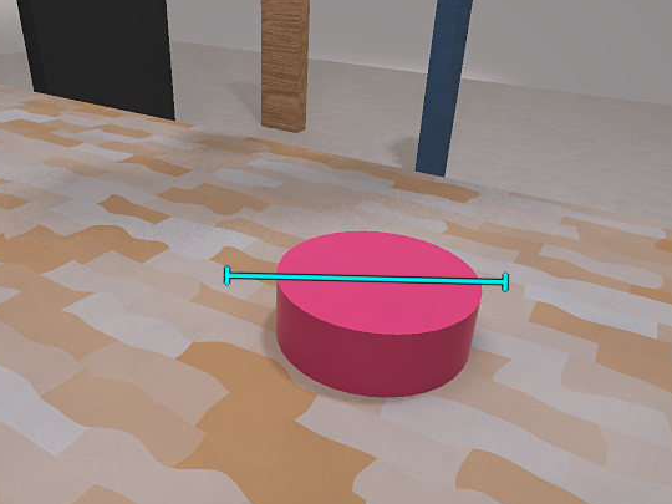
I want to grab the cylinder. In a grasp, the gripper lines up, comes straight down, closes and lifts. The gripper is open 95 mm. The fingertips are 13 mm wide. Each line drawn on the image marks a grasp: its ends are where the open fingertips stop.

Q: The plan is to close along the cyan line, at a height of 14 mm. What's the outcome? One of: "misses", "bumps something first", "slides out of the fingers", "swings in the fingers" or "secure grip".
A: secure grip
